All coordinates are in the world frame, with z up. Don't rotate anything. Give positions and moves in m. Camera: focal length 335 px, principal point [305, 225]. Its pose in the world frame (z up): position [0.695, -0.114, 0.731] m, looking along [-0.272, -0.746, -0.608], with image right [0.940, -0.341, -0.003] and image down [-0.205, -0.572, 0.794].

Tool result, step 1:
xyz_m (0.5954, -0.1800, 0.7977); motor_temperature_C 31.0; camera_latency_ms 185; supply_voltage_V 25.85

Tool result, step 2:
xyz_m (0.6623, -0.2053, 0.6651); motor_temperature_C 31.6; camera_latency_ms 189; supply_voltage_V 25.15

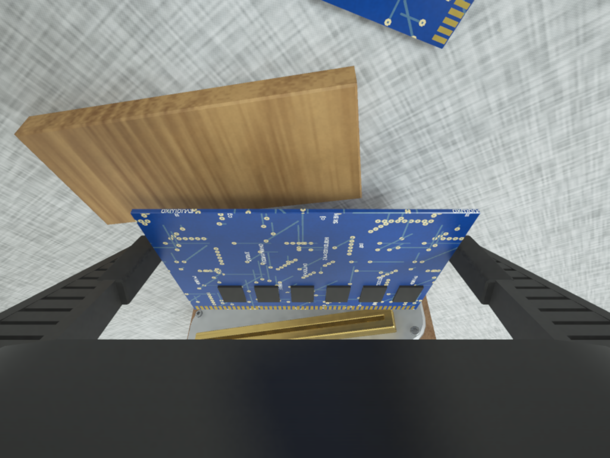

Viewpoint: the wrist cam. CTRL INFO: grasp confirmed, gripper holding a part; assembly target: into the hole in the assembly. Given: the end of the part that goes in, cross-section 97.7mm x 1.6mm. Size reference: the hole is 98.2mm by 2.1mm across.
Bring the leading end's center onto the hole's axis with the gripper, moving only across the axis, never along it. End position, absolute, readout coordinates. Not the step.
(0.6446, -0.2053, 0.6665)
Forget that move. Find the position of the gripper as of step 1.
(0.5954, -0.1800, 0.7977)
